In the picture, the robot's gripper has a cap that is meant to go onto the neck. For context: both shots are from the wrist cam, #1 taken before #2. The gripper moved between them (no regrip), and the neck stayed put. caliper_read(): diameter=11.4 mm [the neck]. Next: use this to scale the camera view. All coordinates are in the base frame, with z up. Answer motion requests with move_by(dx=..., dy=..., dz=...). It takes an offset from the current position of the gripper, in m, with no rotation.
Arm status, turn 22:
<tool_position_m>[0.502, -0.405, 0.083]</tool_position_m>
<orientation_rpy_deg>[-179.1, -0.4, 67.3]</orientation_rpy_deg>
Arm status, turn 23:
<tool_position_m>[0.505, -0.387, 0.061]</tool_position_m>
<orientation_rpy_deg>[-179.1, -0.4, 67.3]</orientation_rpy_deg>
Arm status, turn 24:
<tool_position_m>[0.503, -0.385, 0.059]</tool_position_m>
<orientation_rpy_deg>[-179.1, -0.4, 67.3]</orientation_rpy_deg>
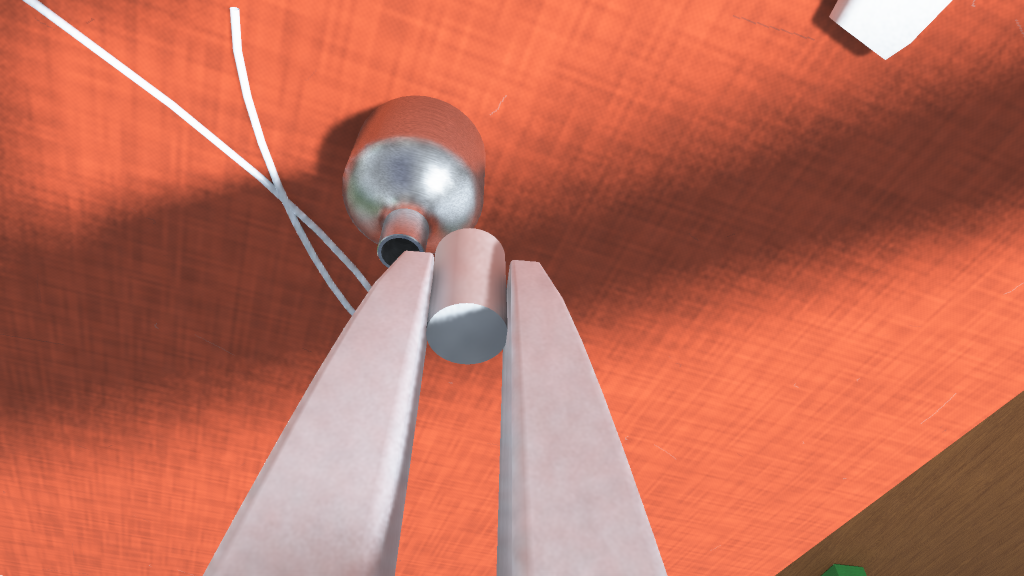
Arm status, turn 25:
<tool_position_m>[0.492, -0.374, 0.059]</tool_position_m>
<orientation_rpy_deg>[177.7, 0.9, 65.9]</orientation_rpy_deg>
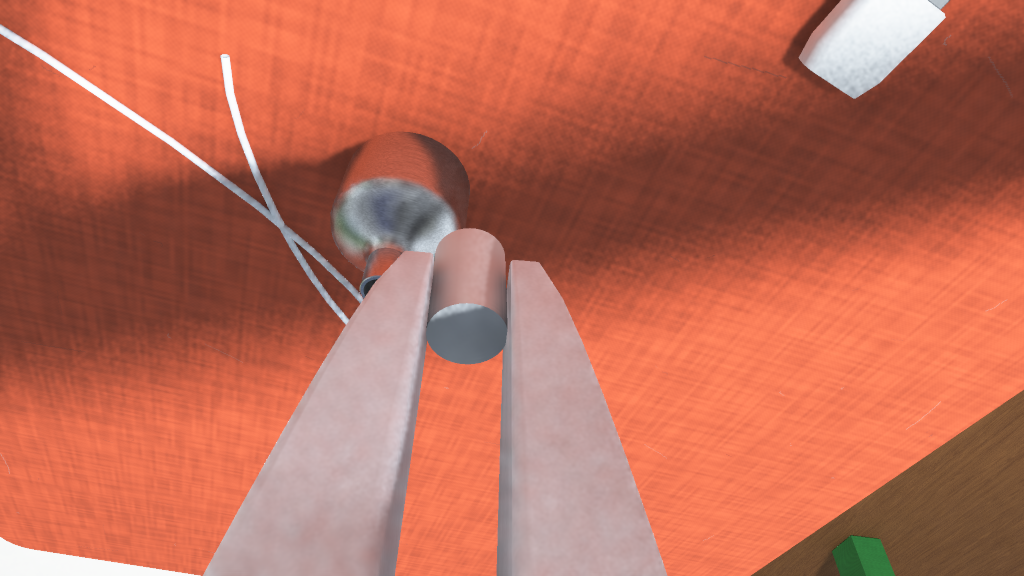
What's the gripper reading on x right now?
0.492
